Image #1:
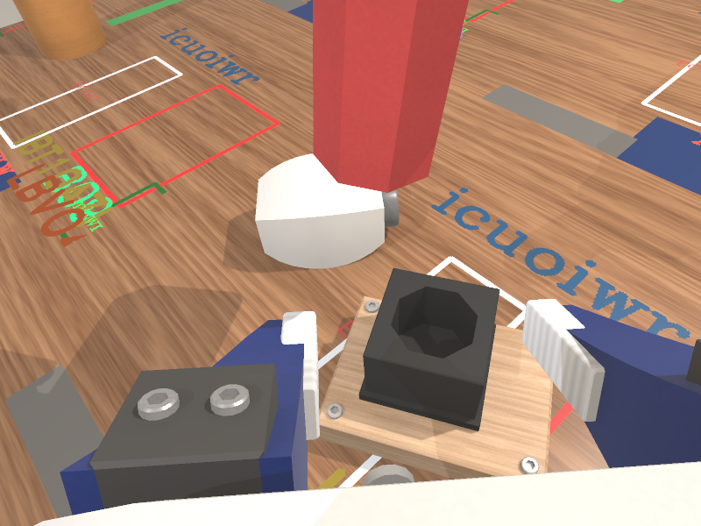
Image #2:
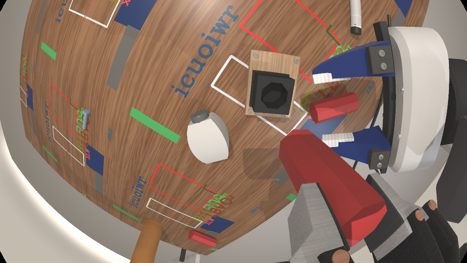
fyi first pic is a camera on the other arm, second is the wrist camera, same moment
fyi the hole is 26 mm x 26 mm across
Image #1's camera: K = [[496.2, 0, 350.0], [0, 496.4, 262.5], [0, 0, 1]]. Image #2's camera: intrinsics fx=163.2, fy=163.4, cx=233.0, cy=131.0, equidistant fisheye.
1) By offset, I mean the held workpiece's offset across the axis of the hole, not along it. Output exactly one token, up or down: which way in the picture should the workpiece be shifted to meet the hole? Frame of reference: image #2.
up

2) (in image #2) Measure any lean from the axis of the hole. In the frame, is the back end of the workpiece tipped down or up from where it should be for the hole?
up

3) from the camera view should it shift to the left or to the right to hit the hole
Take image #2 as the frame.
to the left
